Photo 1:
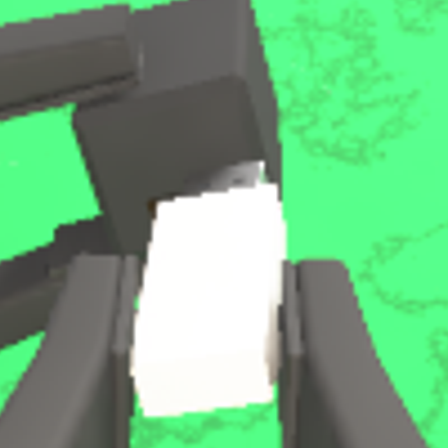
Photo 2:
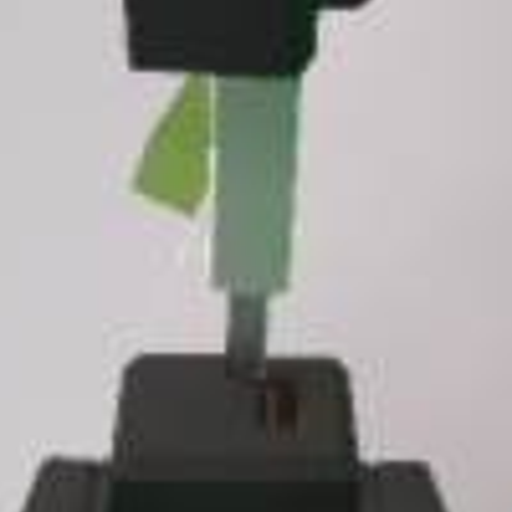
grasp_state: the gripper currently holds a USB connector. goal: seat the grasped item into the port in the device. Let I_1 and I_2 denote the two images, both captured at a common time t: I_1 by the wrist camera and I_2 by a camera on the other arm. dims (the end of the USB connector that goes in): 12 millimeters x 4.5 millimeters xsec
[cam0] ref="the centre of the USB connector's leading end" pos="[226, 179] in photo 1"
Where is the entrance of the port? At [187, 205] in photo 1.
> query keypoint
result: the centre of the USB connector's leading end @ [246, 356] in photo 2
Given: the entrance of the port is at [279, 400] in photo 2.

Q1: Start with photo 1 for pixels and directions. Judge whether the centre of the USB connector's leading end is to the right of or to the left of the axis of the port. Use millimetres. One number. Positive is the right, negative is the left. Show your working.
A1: Tip at [226, 179], port at [187, 205]
Gap along the axis ≈ 1.9 mm
Pushed straight in, it lands at [226, 174]
Its miss has a component of 36.9 px to the right
Scale that way ≈ 6.42 px/mm
Offset = 36.9 / 6.42 = 5.7 mm
=> 5.7
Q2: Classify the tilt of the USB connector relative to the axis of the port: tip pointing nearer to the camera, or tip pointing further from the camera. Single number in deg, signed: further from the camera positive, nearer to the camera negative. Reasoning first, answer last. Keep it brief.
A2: Tip at [226, 179]
50 mm back along its center line: [203, 367]
If it were straight, that would be at [216, 356]
The difference has a component of 12.4 px further from the camera
At about 6.71 px/mm, that's 12.4 / 6.71 = 1.8 mm
Its rear end leans asin(1.8 / 50) = 2° that way, so its tip points nearer to the camera
=> -2
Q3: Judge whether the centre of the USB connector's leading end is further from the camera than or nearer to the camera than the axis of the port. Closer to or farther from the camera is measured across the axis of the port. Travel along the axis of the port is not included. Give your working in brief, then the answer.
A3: Photo 1: tip at [226, 179], port at [187, 205]
Photo 2: tip at [246, 356], port at [279, 400]
Let g be the gap along the axis, d the offset away from photo 1's camera, and s the offset to the right in photo 1
s ≈ 5.7 mm
In photo 1 it looks -4.5 mm out along the axis: 0.45 g + 0.89 d - 0.02 s = -4.5
In photo 2 it looks 5.0 mm out along the axis: 0.89 g - 0.14 d + 0.44 s = 5.0
Solving: g = 1.9 mm, d = -5.9 mm
=> Nearer
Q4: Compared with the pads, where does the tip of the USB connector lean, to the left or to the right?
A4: Right
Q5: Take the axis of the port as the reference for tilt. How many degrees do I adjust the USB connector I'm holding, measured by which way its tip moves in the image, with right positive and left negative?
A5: -2°
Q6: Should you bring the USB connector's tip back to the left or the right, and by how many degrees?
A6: The left, 2°
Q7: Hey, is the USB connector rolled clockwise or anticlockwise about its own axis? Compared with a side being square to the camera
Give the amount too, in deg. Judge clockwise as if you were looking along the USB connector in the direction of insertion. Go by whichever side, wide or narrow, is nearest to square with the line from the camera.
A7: Anticlockwise, 18°
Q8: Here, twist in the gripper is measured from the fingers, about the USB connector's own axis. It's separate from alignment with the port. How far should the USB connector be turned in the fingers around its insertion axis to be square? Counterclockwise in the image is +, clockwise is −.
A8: -13°
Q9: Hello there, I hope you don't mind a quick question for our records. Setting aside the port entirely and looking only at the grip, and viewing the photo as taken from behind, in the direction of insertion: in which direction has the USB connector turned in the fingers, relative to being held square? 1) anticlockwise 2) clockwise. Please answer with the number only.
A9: 1
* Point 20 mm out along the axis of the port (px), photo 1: [180, 267]
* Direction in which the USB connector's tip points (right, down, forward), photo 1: [0.09, -0.57, 0.81]
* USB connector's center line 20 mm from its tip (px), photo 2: [254, 192]
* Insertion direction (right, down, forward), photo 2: [0.00, 0.83, 0.55]
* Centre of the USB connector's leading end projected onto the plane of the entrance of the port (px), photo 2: [246, 370]
